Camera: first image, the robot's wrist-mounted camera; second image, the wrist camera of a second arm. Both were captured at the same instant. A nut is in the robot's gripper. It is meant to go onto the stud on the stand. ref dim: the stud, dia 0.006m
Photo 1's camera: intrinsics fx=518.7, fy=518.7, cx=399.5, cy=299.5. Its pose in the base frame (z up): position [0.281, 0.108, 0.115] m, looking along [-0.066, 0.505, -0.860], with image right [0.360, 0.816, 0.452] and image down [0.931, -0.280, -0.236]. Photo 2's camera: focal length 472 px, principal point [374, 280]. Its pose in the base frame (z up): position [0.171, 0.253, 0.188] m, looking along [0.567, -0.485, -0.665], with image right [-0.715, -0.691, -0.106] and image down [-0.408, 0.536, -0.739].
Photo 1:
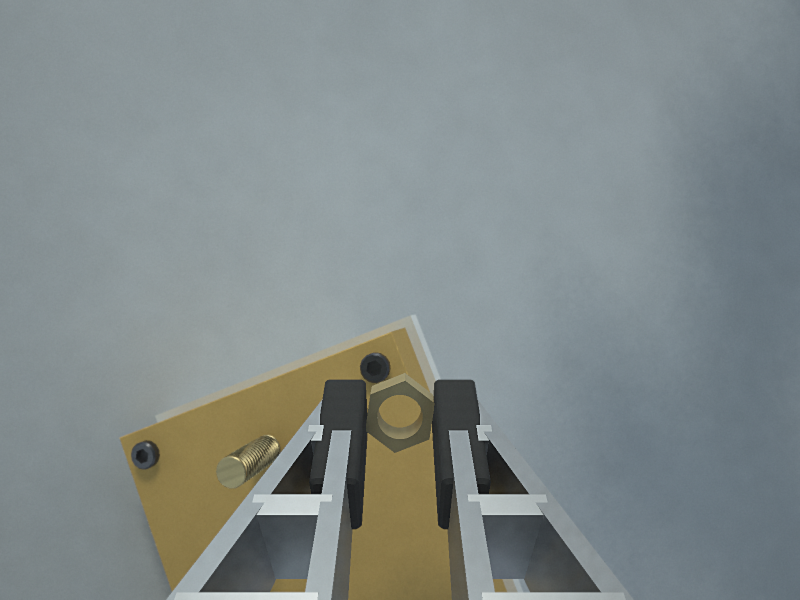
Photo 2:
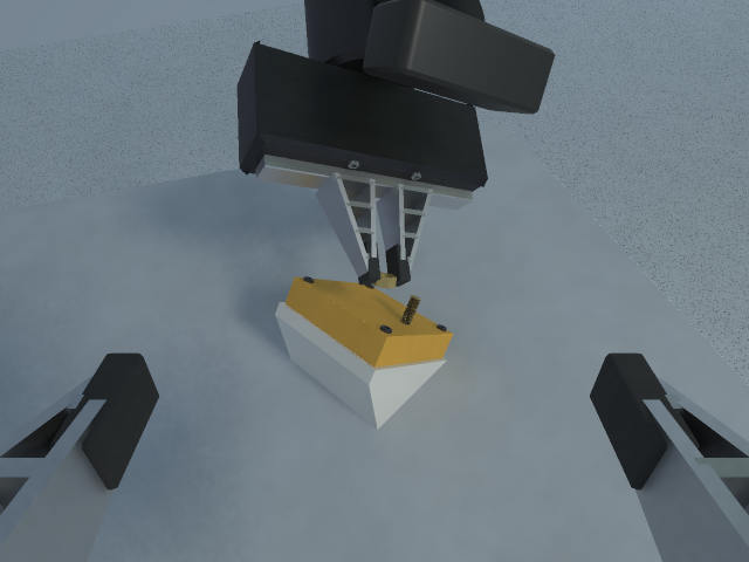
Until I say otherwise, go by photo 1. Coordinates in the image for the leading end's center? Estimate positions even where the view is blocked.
[399, 406]
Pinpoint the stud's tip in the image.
[230, 472]
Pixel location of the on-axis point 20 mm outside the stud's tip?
[158, 519]
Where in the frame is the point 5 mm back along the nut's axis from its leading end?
[399, 416]
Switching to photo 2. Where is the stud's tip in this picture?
[416, 297]
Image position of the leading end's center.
[383, 285]
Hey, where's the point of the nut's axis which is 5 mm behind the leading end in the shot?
[385, 275]
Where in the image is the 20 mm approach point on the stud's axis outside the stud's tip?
[430, 261]
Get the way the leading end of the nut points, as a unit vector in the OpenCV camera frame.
[-0.17, 0.96, 0.21]
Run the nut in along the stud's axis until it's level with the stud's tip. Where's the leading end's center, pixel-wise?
[379, 295]
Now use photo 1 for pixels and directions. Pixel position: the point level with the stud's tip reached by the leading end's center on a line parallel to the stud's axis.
[405, 400]
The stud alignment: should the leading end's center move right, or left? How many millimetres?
31.6 mm left
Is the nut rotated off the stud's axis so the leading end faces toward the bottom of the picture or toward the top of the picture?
up
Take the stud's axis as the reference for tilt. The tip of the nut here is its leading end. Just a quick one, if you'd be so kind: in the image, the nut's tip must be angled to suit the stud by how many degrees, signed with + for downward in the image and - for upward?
+5.5°
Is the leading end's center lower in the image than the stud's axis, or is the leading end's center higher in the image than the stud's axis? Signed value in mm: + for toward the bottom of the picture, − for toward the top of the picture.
-13.9
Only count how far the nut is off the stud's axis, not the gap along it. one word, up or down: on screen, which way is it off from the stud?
up
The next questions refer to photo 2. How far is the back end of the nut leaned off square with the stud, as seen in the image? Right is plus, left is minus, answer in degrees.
-11.6°
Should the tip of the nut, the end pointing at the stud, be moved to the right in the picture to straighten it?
No
